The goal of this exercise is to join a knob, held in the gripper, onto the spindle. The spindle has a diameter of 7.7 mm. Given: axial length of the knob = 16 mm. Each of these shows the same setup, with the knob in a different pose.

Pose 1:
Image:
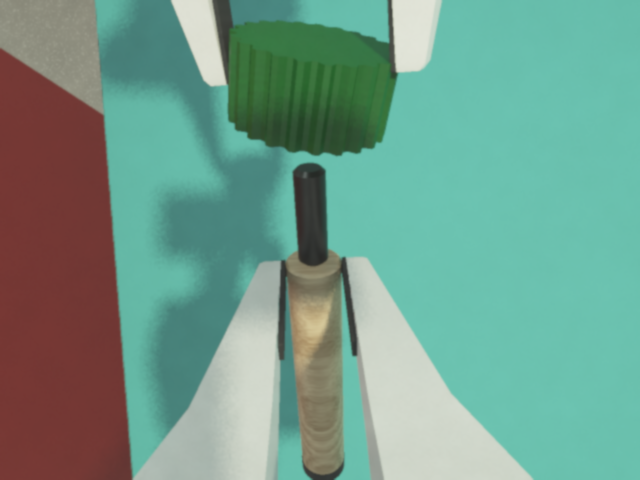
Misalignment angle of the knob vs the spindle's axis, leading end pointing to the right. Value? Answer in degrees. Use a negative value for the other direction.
-10
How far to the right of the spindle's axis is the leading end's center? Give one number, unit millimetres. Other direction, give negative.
+0.1
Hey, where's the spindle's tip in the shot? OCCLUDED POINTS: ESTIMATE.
(308, 167)
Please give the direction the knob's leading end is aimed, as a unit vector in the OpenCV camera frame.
[-0.13, 0.81, 0.57]

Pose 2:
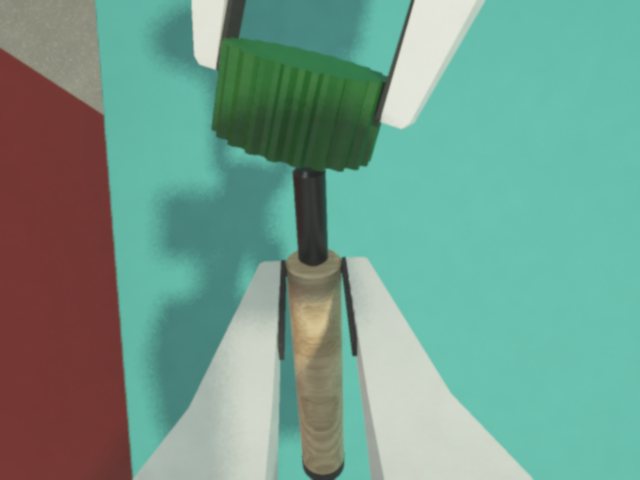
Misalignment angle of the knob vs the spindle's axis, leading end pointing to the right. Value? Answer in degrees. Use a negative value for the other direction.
-15
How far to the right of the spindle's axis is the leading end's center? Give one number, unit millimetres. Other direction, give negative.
-3.1
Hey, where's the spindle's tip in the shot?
(308, 167)
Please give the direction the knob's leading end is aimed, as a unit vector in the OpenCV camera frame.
[-0.22, 0.87, 0.44]

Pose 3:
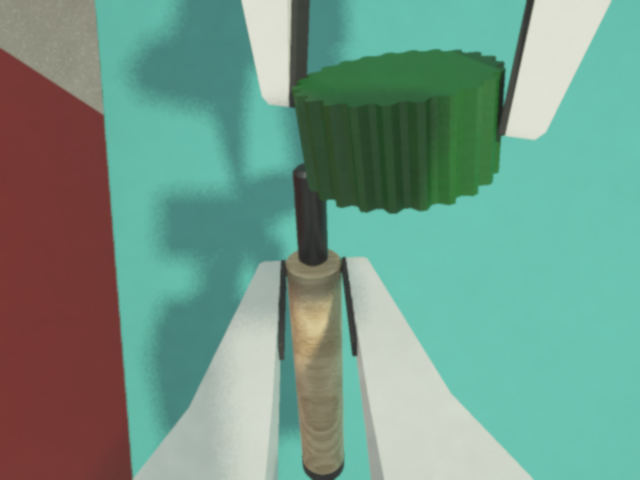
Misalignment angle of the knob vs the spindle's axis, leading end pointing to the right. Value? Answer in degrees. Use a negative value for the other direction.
+6
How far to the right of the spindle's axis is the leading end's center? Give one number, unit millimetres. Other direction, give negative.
+18.1
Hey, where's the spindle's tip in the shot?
(308, 167)
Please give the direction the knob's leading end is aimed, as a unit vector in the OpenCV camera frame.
[0.14, 0.84, 0.52]

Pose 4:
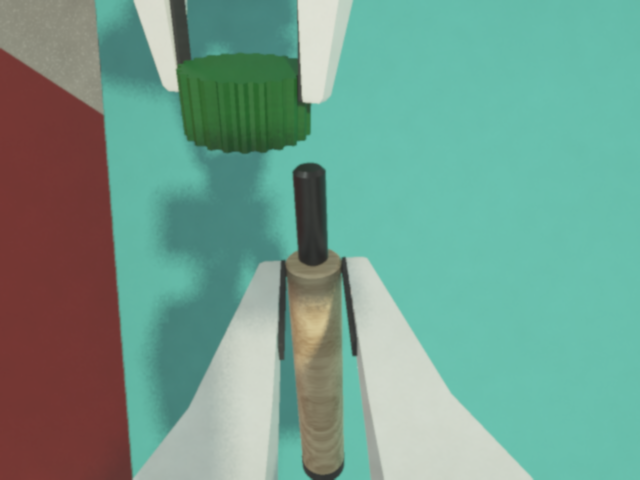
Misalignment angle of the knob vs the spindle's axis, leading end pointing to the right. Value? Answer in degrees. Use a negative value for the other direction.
-3
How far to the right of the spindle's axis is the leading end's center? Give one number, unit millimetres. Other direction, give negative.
-13.9
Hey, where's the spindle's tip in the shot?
(308, 167)
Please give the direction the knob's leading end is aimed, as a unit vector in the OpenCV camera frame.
[-0.02, 0.84, 0.54]

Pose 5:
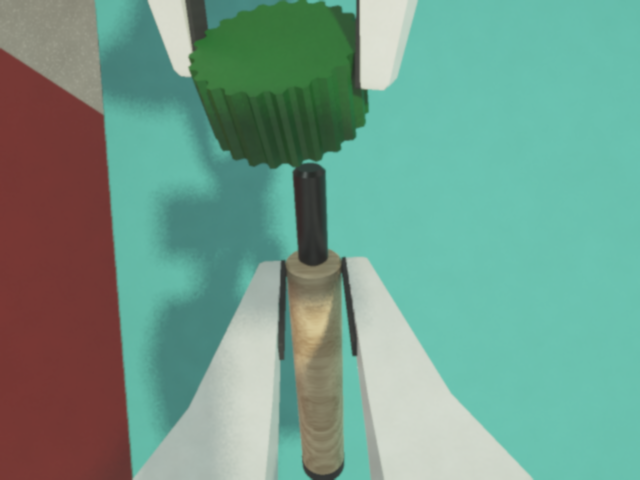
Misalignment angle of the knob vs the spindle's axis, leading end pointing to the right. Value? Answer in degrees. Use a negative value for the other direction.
+7
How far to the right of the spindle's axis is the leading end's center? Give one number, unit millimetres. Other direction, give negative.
-3.3
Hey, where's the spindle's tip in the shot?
(308, 167)
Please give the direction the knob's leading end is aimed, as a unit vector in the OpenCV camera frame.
[0.13, 0.62, 0.78]

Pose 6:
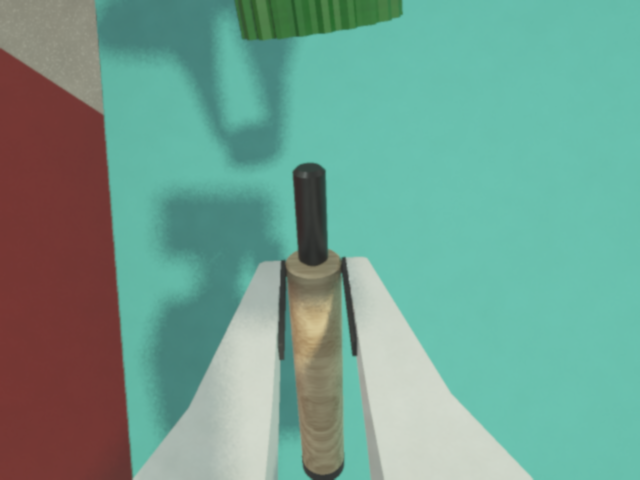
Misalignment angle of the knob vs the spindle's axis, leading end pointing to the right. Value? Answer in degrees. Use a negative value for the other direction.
+6
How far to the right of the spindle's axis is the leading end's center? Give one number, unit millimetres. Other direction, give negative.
+3.9
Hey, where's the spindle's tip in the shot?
(308, 167)
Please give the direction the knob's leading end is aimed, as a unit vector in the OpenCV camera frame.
[0.13, 0.87, 0.48]

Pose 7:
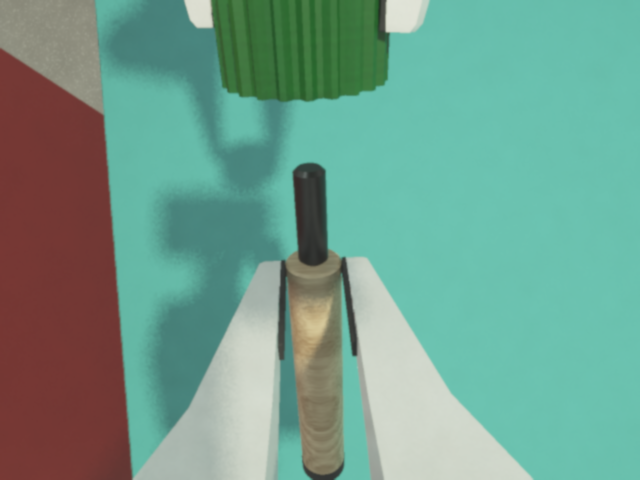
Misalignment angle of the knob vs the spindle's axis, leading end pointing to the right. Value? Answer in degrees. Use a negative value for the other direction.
0
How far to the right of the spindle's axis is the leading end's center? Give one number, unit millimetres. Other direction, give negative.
+0.1
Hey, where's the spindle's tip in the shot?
(308, 167)
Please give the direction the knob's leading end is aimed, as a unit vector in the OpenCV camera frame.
[0.03, 0.85, 0.52]

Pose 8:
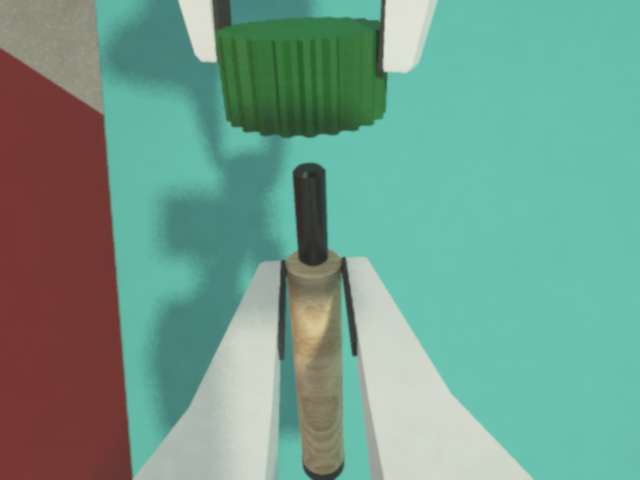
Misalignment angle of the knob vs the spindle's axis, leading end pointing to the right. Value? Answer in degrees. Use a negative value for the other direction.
0
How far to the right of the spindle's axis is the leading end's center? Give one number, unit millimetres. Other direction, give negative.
0.0
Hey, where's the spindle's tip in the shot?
(308, 167)
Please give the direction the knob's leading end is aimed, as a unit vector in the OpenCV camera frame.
[0.03, 0.85, 0.52]
